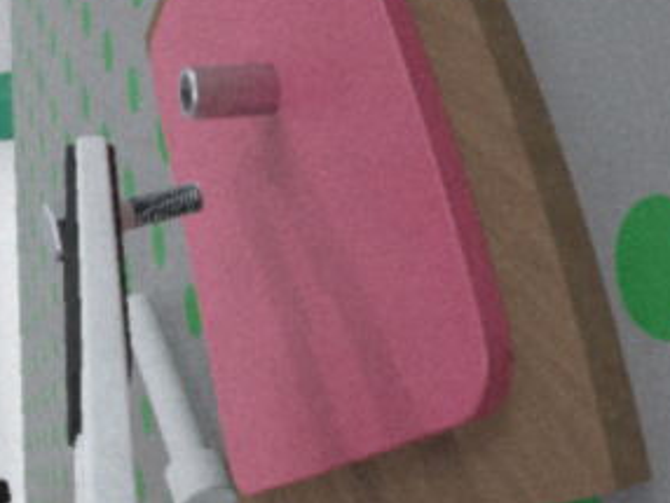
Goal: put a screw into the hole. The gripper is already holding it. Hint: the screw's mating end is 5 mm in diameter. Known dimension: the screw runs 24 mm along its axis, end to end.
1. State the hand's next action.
Swing the screw's rear end 7.5 degrees up in the image and 5.1 degrees away from the camera, pivoting on its tip. Move the screw 16 mm up in the image and 6 mm away from the camera. Then push it straight in.
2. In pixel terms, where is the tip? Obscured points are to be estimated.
(197,196)
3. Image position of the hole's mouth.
(186,93)
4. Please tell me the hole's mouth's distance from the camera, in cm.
15.1 cm
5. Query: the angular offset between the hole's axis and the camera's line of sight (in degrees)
72.7 degrees
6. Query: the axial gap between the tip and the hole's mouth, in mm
1 mm
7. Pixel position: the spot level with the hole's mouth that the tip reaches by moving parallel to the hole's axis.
(206,195)
